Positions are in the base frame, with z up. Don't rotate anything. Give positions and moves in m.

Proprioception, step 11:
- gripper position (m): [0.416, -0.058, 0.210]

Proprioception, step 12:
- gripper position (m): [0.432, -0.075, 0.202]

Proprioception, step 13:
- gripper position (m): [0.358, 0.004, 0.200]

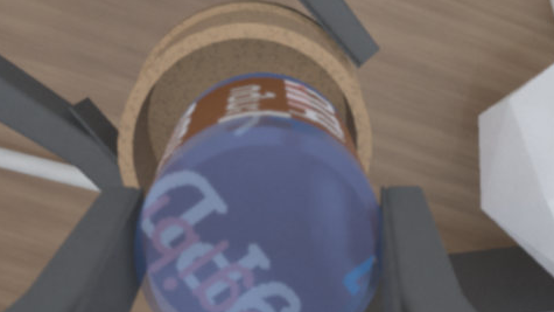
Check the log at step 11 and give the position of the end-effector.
[0.416, -0.058, 0.210]
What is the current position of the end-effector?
[0.358, 0.004, 0.200]
